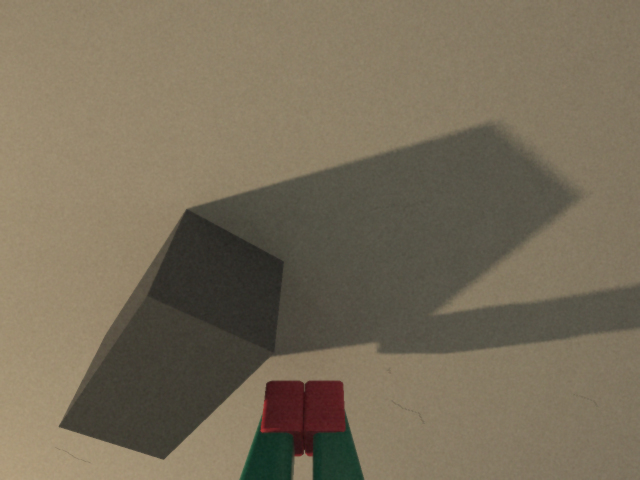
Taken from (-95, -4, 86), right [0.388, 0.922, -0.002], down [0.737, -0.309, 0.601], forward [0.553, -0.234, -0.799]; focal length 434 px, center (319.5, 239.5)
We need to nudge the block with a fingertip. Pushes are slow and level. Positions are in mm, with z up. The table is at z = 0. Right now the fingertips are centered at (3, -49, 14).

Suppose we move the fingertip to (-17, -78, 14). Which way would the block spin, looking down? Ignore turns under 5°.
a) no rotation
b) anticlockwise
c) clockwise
c

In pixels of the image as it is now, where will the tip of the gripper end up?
(180, 377)

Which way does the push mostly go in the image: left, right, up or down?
left
